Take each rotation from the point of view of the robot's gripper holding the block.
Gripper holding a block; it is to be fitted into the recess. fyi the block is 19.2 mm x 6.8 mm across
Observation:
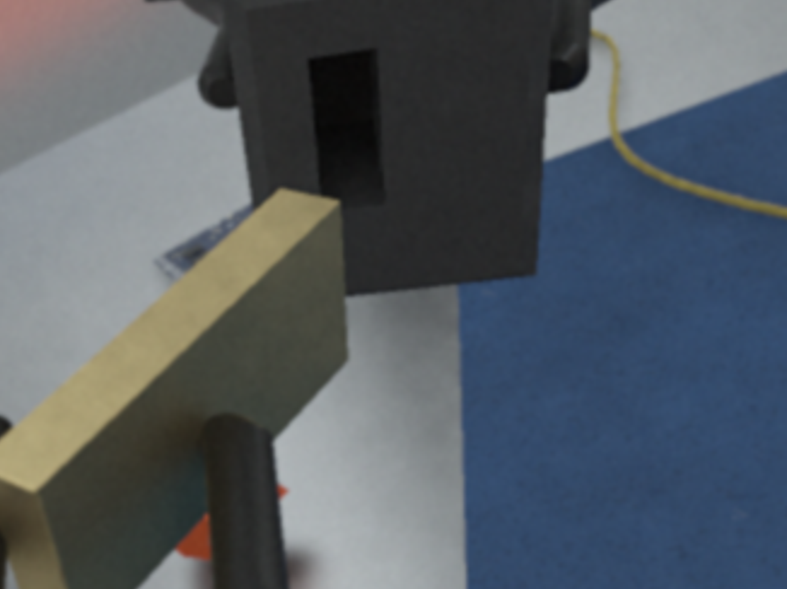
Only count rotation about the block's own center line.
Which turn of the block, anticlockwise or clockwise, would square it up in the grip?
Clockwise
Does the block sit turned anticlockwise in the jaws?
Yes
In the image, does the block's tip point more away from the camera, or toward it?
Away
